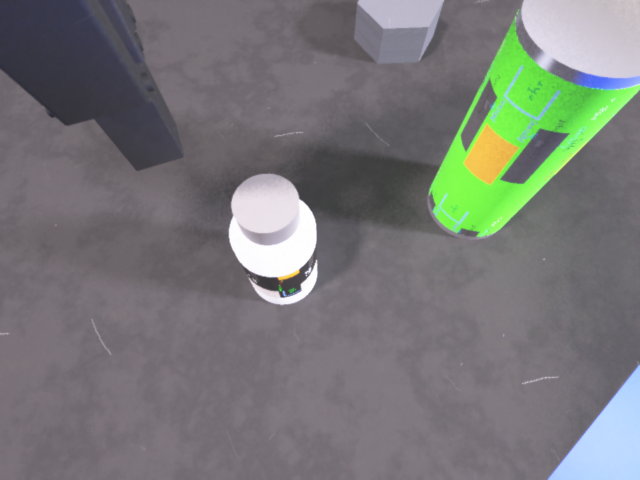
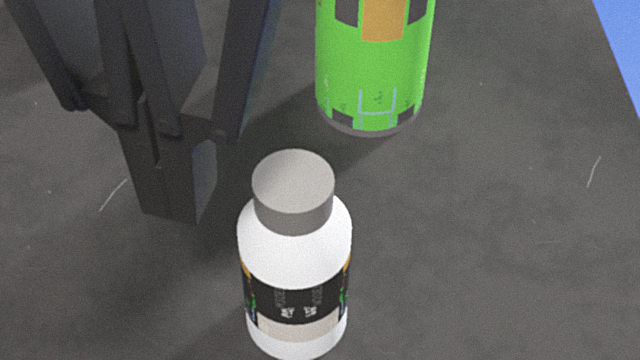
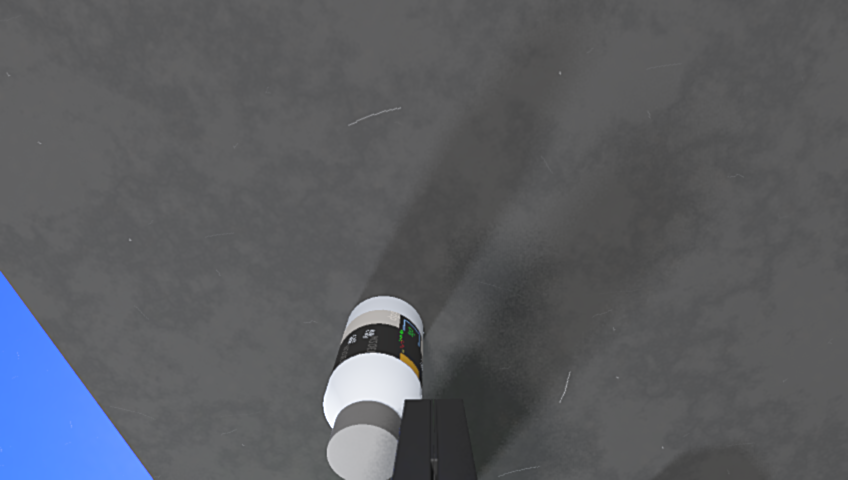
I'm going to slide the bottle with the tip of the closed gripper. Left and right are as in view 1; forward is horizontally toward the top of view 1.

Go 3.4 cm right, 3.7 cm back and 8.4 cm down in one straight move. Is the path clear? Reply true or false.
false
